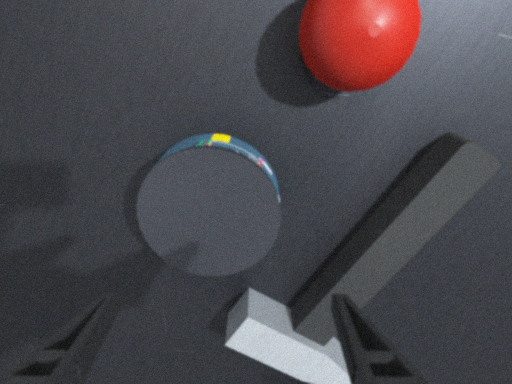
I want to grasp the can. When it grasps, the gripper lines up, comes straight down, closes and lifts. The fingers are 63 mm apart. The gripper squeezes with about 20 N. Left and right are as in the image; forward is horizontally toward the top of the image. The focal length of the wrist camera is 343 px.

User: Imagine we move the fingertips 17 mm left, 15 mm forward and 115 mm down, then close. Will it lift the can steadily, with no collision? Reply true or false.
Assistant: false

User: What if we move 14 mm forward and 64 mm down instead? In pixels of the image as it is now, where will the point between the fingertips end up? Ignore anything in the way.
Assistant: (236, 177)

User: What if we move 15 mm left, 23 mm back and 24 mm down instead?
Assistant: (193, 306)

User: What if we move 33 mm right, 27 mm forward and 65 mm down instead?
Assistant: (310, 150)
